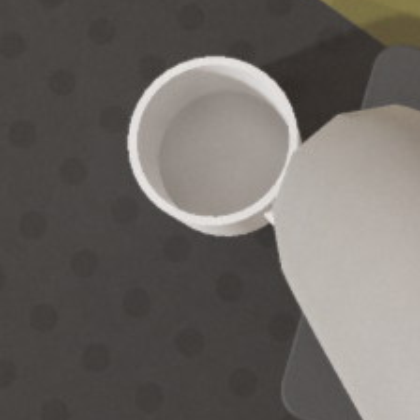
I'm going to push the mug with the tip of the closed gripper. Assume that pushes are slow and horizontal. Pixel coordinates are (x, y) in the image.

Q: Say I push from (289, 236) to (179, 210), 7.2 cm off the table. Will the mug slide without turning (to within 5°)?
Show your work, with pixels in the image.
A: In the image, it goes mostly left.
The center of mass is at (230, 161). Projected to the push's height, it's at (223, 151).
The push's line passes below the center of mass.
Pushing left, below the center of mass, turns it clockwise.
Answer: No
